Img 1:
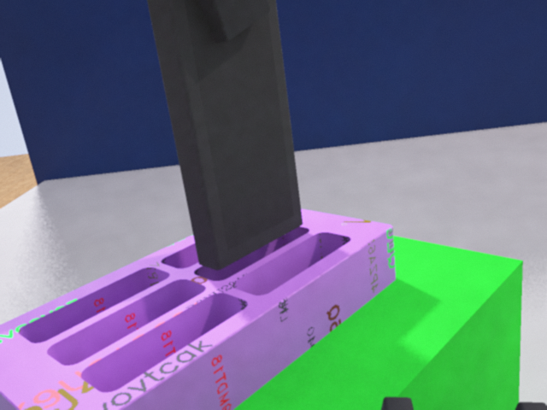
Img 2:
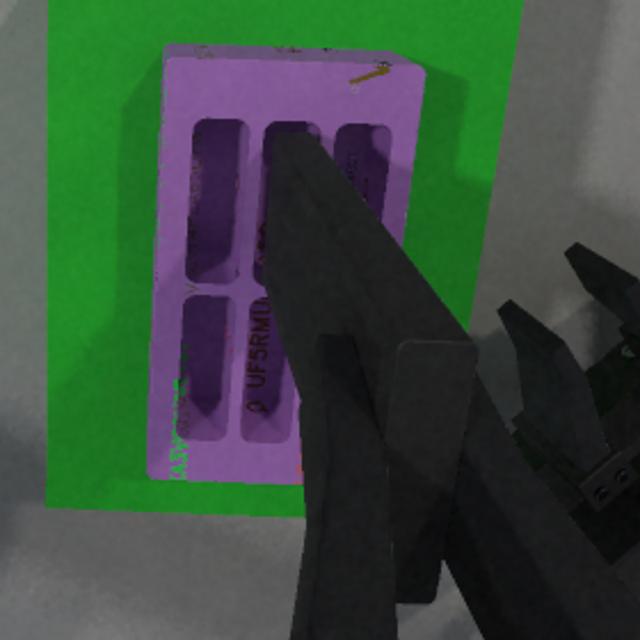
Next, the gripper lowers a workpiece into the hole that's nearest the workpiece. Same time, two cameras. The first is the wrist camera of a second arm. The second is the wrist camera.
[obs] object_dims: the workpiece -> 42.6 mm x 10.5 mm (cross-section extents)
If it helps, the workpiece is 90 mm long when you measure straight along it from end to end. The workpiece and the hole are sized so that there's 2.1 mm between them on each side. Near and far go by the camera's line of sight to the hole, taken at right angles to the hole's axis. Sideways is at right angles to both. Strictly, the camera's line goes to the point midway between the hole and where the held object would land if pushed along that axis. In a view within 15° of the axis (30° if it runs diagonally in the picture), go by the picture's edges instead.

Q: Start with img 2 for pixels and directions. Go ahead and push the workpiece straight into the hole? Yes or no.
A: Yes. It's lined up and straight, so slide it straight in.
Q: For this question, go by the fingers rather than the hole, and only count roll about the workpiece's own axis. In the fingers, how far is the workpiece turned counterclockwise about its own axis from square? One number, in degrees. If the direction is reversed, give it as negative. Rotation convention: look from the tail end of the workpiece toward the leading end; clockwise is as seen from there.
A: 0
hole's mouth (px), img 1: (255,249)
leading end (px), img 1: (253,243)
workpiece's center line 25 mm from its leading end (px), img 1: (243,173)
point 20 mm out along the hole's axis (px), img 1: (246,195)
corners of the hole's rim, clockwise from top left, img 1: (189,272), (283,223), (313,229), (219,283)
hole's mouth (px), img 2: (285,206)
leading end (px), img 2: (287,210)
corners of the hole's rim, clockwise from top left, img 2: (264,120), (322,122), (305,287), (251,285)
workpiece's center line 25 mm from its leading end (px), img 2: (309,255)
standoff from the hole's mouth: 3 mm
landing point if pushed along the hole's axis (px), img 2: (285,206)
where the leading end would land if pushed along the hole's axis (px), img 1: (255,249)
